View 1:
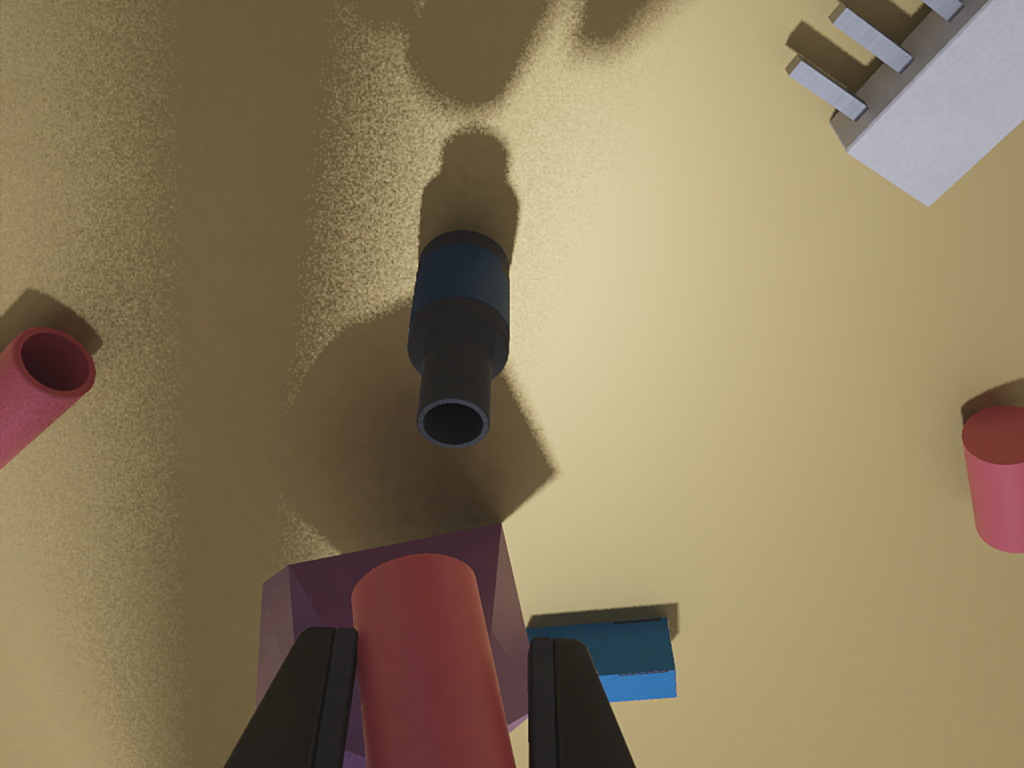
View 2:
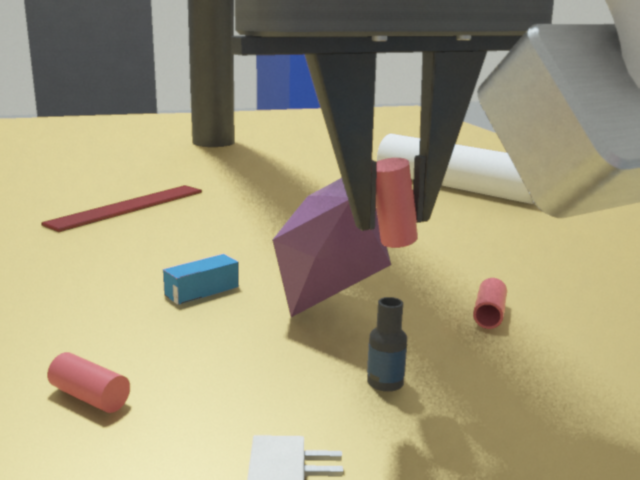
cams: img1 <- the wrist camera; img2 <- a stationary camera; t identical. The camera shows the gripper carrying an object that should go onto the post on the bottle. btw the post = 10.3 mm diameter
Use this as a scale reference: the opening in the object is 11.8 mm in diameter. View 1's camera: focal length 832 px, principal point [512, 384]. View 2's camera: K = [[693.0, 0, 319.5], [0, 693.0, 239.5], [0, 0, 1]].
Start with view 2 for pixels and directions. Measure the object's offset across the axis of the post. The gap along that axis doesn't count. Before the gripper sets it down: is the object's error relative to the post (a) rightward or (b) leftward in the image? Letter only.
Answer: a
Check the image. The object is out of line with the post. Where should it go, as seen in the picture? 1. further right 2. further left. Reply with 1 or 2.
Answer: 2
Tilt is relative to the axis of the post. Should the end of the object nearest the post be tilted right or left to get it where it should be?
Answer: left
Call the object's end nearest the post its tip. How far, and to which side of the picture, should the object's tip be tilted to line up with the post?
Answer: 10° to the left
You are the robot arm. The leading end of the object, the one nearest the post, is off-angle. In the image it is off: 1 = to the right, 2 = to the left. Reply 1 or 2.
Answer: 1
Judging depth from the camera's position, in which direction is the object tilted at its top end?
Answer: Toward the camera's position
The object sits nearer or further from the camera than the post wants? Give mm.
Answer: Further, 3.0 mm.
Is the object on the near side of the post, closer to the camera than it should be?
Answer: No
